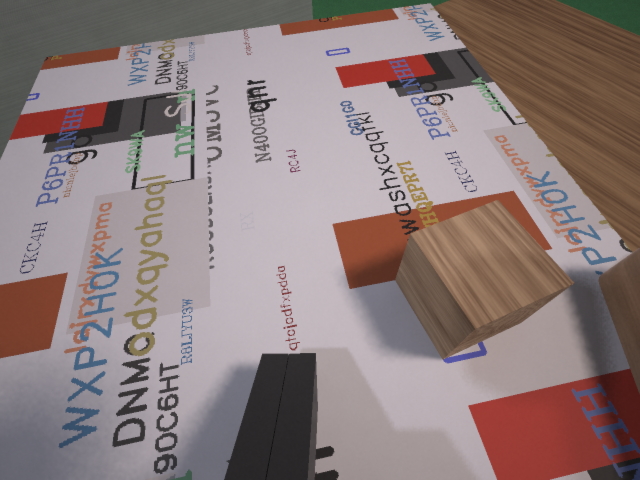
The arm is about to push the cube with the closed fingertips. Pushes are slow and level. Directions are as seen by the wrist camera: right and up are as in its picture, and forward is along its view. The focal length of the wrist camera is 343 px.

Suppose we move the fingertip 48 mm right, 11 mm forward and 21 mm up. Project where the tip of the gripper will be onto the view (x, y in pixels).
(437, 303)

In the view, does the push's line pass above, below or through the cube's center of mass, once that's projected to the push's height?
Through it

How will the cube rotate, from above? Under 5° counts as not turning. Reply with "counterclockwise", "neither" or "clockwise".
neither
